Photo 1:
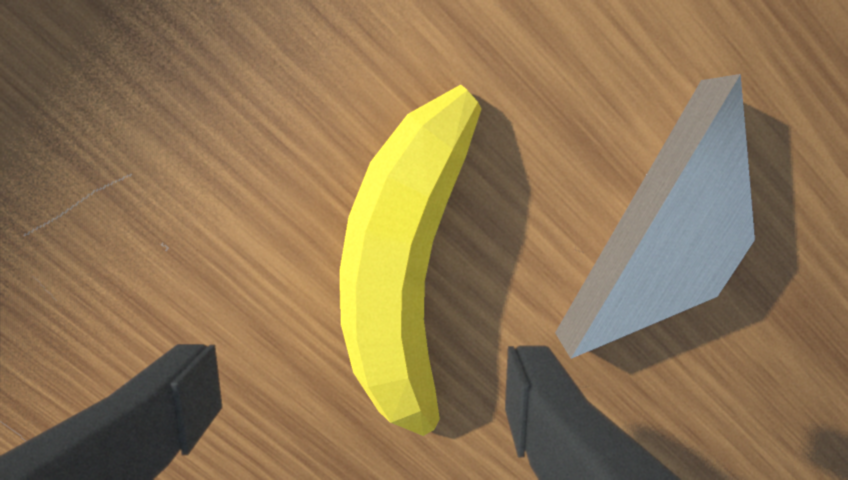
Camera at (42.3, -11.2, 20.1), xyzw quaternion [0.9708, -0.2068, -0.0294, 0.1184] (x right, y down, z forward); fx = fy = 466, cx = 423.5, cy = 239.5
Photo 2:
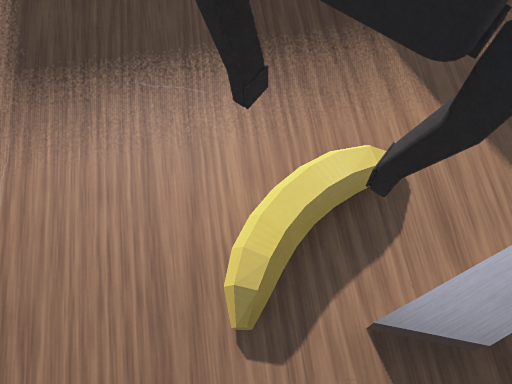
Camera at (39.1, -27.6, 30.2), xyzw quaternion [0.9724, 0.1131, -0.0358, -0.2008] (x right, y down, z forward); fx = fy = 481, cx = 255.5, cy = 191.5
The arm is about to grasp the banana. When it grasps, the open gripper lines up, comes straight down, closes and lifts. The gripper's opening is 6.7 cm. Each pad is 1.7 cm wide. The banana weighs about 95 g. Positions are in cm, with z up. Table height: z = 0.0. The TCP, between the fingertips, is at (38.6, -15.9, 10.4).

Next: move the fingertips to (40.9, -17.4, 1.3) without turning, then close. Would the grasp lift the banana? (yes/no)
no

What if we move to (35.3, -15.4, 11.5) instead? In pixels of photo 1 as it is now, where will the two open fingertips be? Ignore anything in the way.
(56, 442) and (365, 444)

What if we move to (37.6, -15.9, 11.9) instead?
(143, 434) and (471, 436)

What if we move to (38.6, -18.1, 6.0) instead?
(310, 362) and (509, 363)
